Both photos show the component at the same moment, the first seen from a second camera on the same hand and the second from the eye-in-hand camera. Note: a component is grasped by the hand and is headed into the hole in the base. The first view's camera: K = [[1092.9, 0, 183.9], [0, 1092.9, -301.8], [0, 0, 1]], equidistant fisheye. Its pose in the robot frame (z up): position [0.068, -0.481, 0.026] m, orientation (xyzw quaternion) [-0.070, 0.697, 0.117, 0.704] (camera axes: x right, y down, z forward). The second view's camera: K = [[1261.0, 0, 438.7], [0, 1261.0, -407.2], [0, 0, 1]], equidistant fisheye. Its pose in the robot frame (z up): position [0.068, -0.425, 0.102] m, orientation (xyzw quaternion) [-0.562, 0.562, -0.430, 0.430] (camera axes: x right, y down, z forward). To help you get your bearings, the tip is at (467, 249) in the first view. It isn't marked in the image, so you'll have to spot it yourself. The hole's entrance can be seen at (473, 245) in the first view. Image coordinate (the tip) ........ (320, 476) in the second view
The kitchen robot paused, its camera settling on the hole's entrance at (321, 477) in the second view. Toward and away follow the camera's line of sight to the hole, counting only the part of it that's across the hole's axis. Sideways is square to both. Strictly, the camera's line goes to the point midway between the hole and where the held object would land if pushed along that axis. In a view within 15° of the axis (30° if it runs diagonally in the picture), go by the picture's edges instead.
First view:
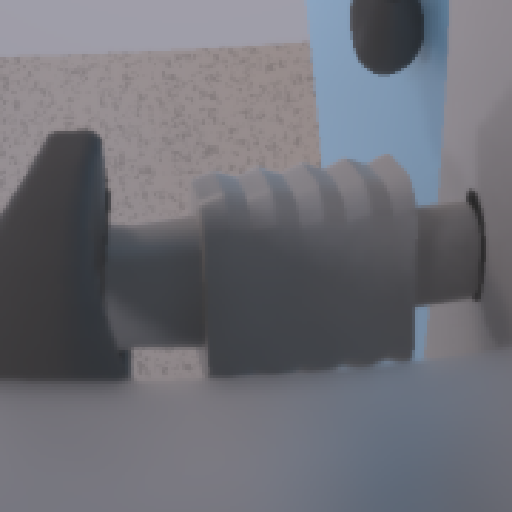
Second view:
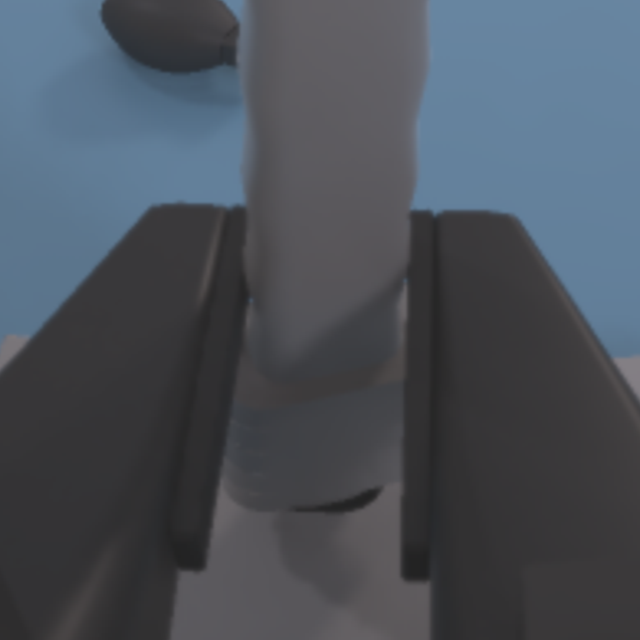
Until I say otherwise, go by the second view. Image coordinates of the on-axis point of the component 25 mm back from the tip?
(325, 321)
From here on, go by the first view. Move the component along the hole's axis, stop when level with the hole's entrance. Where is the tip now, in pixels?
(474, 248)
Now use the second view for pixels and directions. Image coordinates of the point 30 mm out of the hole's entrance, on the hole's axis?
(298, 245)
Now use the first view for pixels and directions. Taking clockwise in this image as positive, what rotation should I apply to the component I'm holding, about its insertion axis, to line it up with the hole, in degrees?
+20.9°
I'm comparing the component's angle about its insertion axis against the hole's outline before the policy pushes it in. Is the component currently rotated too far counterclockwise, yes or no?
Yes.
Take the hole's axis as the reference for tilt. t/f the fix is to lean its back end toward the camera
false
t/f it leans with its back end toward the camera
true
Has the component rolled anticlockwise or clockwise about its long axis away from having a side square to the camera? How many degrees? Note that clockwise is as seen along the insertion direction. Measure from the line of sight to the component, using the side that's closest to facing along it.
24.9 degrees clockwise
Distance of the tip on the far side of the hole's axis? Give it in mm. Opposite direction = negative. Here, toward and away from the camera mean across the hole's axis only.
0
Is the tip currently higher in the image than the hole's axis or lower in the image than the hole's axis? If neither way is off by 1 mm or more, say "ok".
ok
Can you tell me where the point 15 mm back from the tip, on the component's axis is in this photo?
(290, 273)
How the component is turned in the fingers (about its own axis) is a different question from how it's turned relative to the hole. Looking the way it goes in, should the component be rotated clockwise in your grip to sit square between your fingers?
Yes
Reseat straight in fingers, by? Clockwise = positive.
+20.6°
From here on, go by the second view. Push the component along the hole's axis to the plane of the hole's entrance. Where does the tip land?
(321, 480)
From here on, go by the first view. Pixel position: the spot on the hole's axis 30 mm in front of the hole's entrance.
(111, 274)
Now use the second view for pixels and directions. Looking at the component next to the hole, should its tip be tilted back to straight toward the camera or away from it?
Its tip should be tilted back toward the camera.
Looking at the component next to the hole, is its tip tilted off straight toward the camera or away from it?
Its tip is tilted off away from the camera.
